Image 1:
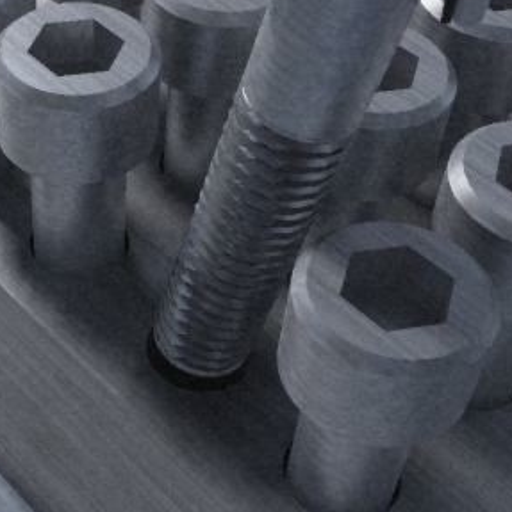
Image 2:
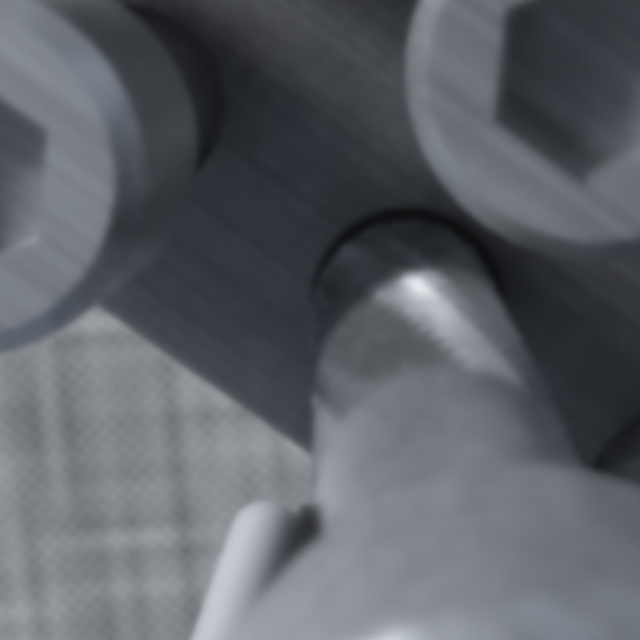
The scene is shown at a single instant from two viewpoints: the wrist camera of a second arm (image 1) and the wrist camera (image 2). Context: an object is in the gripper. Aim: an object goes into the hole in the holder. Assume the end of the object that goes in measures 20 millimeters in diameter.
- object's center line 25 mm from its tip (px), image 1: (235, 257)
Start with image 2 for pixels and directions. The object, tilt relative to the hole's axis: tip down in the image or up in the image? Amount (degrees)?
0°
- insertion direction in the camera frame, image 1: [-0.01, 0.66, 0.75]
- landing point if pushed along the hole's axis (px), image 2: (408, 302)
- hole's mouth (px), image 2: (408, 303)
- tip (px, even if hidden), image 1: (201, 337)
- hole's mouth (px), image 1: (199, 347)
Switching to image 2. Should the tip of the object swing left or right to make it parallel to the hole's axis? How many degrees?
right, 10°
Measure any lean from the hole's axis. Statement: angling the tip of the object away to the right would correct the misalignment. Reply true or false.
true
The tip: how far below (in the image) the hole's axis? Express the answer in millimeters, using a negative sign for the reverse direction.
0.0
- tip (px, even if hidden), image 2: (404, 309)
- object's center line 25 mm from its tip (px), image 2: (418, 366)
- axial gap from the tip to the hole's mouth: 3.2 mm
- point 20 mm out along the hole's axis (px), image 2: (382, 347)
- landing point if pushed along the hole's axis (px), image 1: (200, 347)
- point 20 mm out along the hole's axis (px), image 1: (207, 281)
